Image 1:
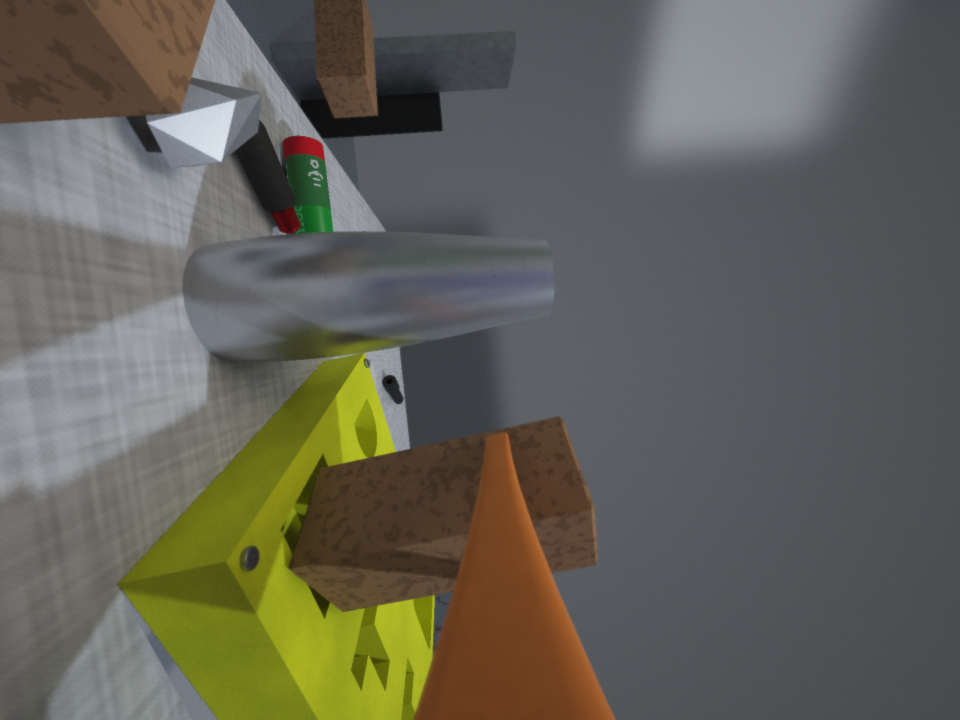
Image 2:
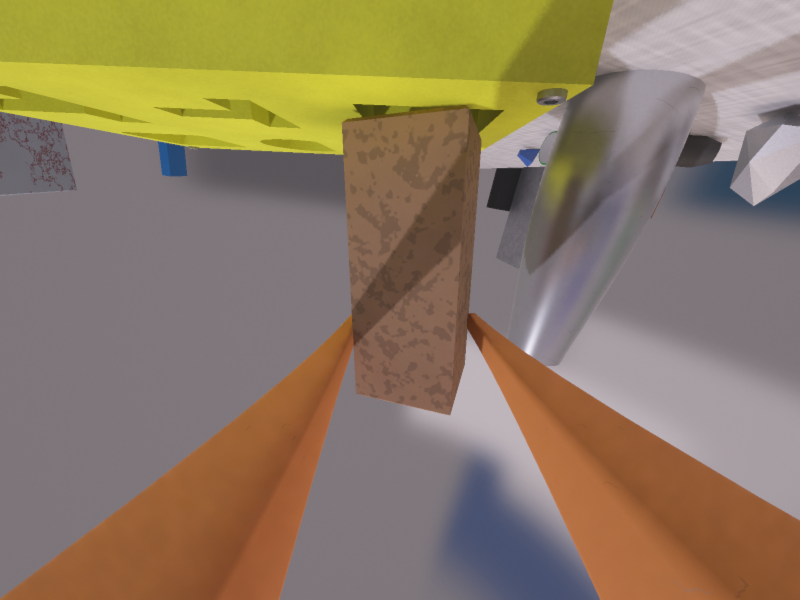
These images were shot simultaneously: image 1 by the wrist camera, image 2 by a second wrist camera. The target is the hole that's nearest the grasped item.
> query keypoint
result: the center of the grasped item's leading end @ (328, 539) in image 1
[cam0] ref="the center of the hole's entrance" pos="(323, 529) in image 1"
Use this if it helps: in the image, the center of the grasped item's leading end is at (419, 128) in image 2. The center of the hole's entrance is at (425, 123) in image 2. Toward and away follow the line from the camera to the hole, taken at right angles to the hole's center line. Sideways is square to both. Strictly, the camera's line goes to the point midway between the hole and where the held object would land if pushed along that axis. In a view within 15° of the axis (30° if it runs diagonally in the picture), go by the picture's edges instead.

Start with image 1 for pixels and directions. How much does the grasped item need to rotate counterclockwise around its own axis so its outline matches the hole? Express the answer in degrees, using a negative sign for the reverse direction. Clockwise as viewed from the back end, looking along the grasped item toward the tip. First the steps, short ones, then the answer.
Across its tip, its midline runs from (315, 589) to (338, 497)
Matched to the hole, that would run from (308, 580) to (343, 505)
So it's rolled about 17° counterclockwise
Answer: -17
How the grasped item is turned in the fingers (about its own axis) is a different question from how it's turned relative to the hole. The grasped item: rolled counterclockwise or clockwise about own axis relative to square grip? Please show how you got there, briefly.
Across its tip, its midline runs from (315, 589) to (338, 497)
Square in the fingers, that would run from (307, 578) to (344, 507)
So it's rolled about 20° counterclockwise
Answer: counterclockwise
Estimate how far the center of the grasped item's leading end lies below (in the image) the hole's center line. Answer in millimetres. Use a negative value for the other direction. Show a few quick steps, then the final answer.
Tip at (328, 539), hole at (323, 529)
Gap along the axis ≈ 2.2 mm
Pushed straight in, it lands at (322, 540)
Its miss has a component of 10.6 px down in the image
Scale that way ≈ 2.88 px/mm
Offset = 10.6 / 2.88 = 3.7 mm
Answer: 3.7
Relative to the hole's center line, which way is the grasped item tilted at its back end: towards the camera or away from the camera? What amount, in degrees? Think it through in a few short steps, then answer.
If it were straight, the grasped item would be seen about 66° from end-on
It's seen about 61° from end-on
Its back end leans 66 - 61 = 5° towards the camera, so its tip points away from the camera
Answer: 5 degrees towards
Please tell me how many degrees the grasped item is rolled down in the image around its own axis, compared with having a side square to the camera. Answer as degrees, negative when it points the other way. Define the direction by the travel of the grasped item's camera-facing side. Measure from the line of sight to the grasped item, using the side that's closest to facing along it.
-31
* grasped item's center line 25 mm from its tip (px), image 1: (392, 526)
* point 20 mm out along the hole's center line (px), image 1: (375, 518)
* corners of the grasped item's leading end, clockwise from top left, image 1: (318, 473), (356, 518), (338, 607), (288, 567)
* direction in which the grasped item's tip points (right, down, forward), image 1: [-0.97, 0.23, 0.07]
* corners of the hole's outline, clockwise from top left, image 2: (352, 103), (504, 110), (475, 136), (373, 131)
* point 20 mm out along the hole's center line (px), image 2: (421, 187)
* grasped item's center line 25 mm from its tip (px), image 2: (418, 208)
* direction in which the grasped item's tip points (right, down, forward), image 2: [0.00, -0.96, -0.30]
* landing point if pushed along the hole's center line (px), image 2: (420, 120)
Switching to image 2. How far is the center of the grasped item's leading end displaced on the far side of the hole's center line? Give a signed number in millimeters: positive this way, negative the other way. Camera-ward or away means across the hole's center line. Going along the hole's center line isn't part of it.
-3.5
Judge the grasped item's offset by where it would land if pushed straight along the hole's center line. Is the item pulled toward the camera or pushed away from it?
pulled
